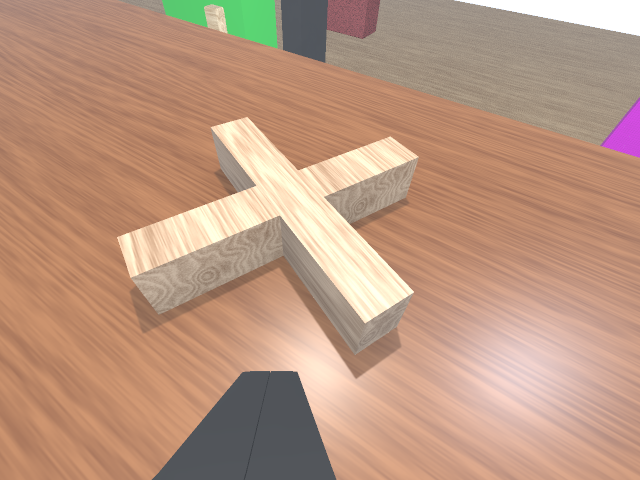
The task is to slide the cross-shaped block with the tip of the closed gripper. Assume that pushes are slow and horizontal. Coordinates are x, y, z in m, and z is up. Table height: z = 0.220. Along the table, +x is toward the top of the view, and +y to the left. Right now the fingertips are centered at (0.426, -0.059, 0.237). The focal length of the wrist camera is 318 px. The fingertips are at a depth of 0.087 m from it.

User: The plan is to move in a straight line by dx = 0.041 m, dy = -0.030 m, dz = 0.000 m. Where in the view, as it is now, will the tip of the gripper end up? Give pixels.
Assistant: (365, 260)

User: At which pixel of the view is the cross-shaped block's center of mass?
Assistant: (290, 213)

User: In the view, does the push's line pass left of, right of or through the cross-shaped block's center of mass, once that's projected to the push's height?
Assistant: Right of it

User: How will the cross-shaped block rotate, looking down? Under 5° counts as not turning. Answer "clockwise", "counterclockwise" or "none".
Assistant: counterclockwise
